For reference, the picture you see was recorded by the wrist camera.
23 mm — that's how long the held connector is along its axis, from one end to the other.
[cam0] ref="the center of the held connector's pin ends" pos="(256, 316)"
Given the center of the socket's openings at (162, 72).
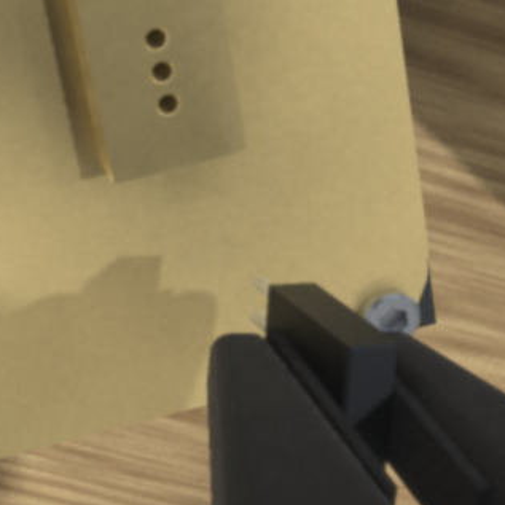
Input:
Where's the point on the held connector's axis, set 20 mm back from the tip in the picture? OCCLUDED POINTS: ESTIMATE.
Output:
(350, 395)

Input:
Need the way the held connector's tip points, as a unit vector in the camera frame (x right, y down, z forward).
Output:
[-0.17, -0.25, 0.95]

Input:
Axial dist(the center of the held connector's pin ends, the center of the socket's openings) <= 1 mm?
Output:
No

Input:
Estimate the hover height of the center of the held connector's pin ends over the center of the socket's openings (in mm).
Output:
11.6 mm

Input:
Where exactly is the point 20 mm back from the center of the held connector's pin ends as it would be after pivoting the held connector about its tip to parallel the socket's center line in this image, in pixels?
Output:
(327, 419)

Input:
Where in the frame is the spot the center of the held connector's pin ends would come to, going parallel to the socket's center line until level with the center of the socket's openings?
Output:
(222, 267)

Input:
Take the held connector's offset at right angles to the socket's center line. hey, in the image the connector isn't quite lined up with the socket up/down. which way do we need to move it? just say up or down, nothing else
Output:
up

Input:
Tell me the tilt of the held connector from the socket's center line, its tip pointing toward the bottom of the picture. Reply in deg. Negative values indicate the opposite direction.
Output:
6

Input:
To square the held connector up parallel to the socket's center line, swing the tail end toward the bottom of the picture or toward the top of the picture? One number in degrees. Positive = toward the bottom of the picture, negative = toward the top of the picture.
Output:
6

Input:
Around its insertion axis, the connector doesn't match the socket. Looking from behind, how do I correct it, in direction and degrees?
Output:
Counter-clockwise by 15°

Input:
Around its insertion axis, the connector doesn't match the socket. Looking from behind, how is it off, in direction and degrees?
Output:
Clockwise by 15°

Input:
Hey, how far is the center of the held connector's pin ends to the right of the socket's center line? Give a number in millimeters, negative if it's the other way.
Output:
7.8

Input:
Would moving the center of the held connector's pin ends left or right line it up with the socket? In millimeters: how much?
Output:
Left, 7.8 mm
